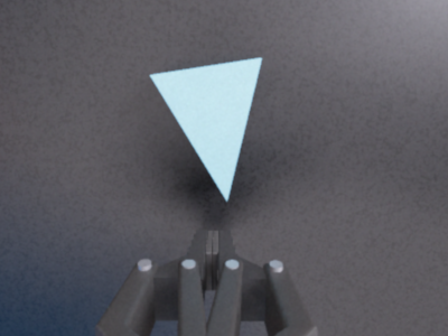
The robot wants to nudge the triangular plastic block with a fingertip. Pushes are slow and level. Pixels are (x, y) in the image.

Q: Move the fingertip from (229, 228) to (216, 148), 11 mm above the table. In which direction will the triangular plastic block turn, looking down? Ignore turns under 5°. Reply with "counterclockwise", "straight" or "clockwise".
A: straight
